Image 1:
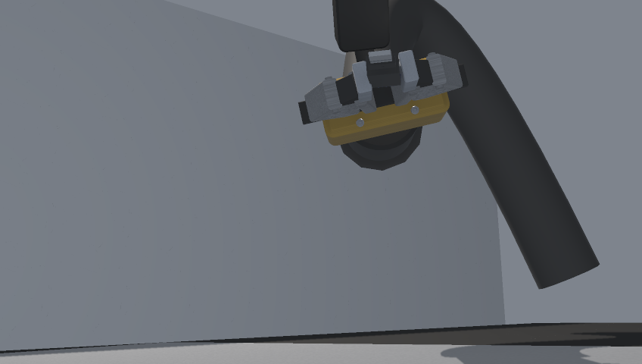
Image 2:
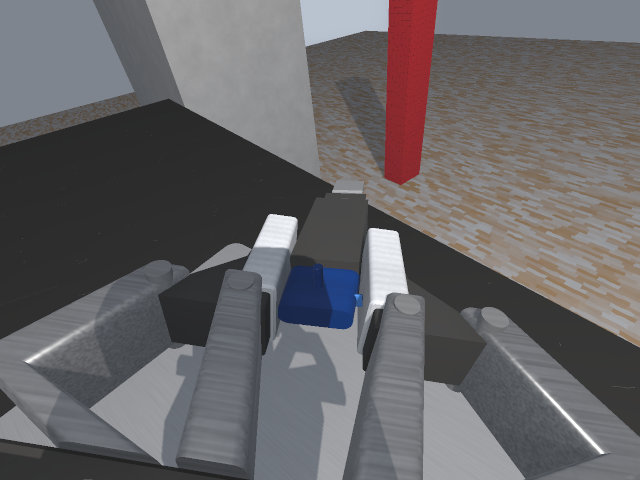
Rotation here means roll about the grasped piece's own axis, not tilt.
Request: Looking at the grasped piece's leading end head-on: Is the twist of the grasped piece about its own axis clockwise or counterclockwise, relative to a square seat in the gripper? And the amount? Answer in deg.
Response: Clockwise, 8.5 deg

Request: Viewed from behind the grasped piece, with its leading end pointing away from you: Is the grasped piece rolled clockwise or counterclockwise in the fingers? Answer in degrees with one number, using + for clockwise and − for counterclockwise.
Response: -8.5
